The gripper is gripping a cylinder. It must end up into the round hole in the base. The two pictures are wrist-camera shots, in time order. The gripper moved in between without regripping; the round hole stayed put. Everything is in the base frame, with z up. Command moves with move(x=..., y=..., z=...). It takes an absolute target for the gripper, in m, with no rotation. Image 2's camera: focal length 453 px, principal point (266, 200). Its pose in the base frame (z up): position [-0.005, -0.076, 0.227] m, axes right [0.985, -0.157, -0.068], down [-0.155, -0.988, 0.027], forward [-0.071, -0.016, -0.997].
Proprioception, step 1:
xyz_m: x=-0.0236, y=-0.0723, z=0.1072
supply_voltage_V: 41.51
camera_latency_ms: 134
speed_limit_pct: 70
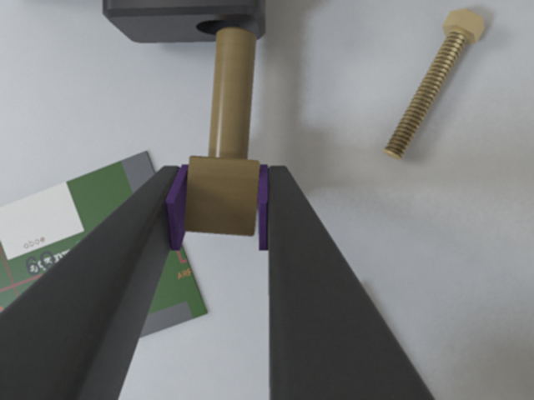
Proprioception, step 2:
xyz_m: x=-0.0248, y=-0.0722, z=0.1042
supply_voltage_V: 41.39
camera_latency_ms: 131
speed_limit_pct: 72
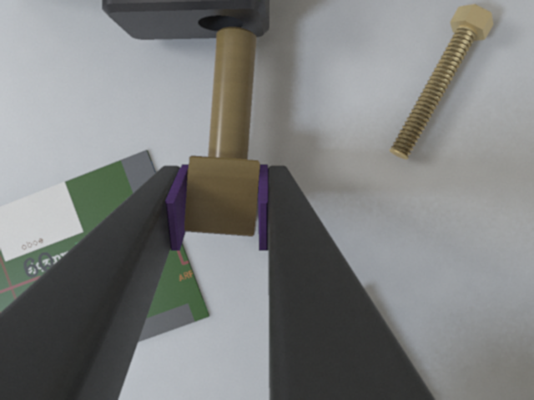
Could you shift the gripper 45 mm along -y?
move(x=-0.0248, y=-0.1172, z=0.1042)
